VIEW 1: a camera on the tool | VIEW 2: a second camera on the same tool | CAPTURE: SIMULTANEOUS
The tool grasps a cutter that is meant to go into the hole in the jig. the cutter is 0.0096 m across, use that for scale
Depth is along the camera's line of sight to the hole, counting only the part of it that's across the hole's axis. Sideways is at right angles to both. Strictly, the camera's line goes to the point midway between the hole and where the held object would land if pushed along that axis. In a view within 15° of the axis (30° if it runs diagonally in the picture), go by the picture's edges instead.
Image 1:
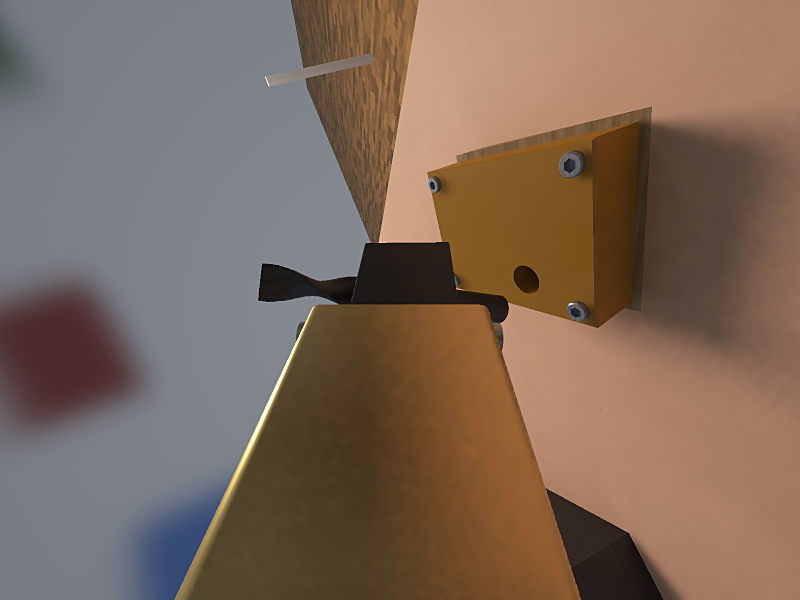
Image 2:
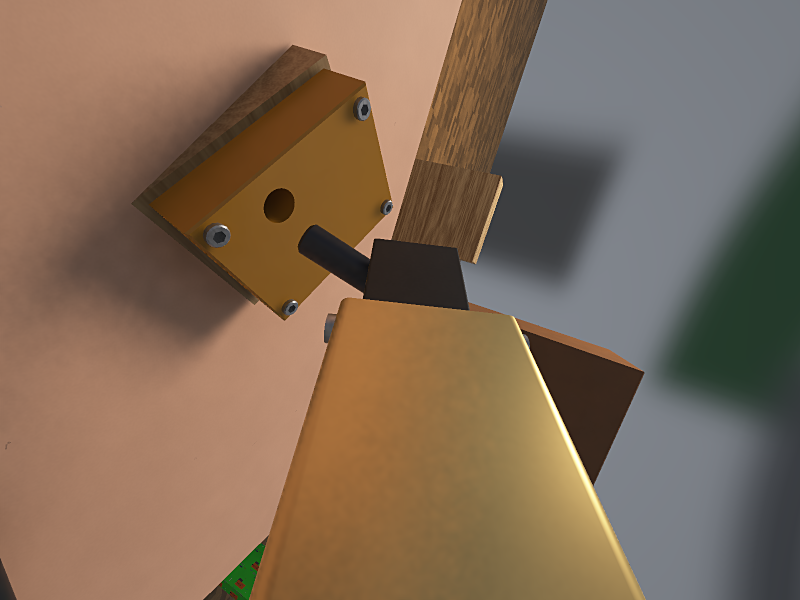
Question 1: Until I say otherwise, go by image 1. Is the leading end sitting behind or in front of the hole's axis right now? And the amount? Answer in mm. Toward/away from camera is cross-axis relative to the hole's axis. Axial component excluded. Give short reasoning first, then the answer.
Image 1: leading end at (500, 309), hole at (525, 279)
Image 2: leading end at (305, 236), hole at (279, 206)
Let g be the gap along the axis, d the offset away from image 1's camera, and s the offset downward in image 1
s ≈ 4.7 mm
In image 1 it looks 11.8 mm out along the axis: 0.72 g + 0.69 d - 0.02 s = 11.8
In image 2 it looks 3.7 mm across the axis (down is positive): -0.97 d + 0.23 s = 3.7
Solving: g = 19.1 mm, d = -2.7 mm
Answer: 2.7 mm in front

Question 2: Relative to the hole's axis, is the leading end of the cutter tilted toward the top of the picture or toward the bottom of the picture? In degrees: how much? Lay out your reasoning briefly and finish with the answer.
Leading end at (500, 309)
50 mm back along its center line: (359, 293)
If it were straight, that would be at (375, 384)
The difference has a component of 85.5 px toward the top of the picture
At about 3.54 px/mm, that's 85.5 / 3.54 = 24.2 mm
Its rear end leans asin(24.2 / 50) = 29° that way, so its leading end points toward the bottom of the picture
Answer: 29 degrees down
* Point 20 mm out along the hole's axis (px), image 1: (487, 301)
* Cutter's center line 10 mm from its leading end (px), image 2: (335, 256)
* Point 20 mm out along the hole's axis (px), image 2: (322, 232)
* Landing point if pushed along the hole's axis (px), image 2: (264, 211)
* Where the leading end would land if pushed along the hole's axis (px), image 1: (537, 287)

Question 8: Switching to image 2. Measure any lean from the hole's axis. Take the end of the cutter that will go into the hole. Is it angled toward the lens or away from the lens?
Toward the lens

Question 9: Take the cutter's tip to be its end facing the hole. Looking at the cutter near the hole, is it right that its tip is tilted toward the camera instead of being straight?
Yes
